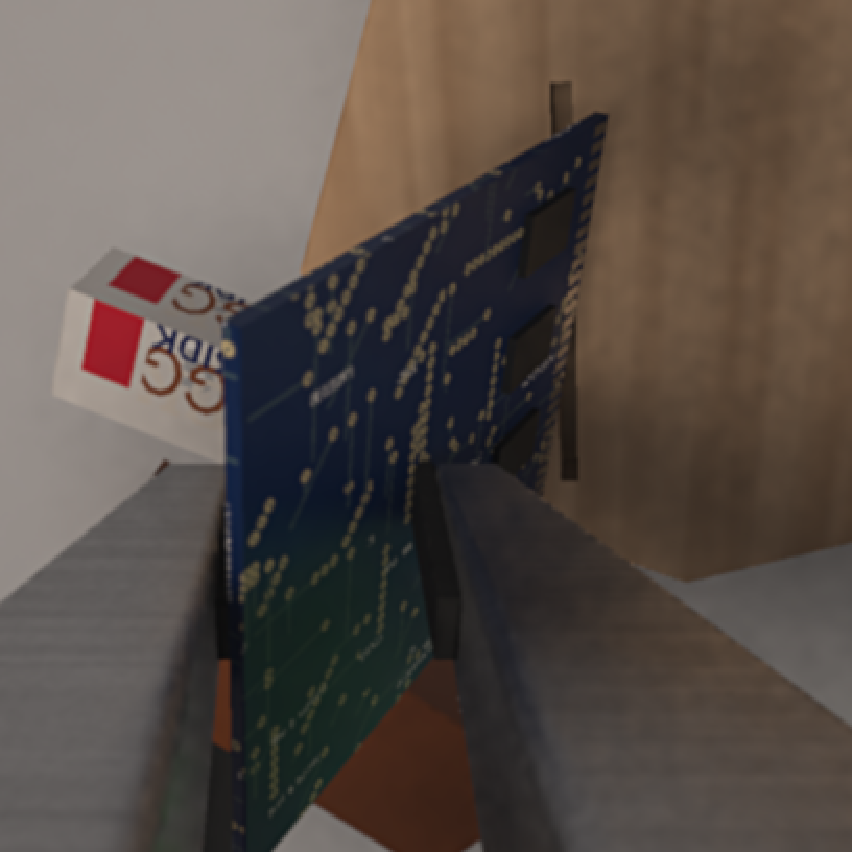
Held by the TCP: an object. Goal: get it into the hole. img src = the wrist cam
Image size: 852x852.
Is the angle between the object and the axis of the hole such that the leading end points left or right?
right
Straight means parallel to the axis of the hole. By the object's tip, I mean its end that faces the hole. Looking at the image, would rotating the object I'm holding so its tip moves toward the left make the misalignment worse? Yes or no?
No
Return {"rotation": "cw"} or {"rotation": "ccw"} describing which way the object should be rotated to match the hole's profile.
{"rotation": "ccw"}
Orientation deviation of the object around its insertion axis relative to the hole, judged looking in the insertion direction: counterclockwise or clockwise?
clockwise
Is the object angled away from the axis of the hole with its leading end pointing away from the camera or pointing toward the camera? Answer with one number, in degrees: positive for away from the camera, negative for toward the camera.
3
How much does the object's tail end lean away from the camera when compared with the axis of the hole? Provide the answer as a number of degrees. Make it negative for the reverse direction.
-3
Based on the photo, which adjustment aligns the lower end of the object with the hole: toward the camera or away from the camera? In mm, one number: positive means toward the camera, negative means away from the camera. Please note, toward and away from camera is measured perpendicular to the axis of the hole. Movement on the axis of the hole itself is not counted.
-0.2
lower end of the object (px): [563, 345]
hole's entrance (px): [565, 303]
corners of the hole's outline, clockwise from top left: [549, 82], [572, 81], [578, 481], [560, 481]
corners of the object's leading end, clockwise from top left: [594, 119], [608, 122], [538, 526], [527, 522]
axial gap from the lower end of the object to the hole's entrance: 12.5 mm
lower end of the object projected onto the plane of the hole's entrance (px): [568, 302]
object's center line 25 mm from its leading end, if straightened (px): [550, 453]
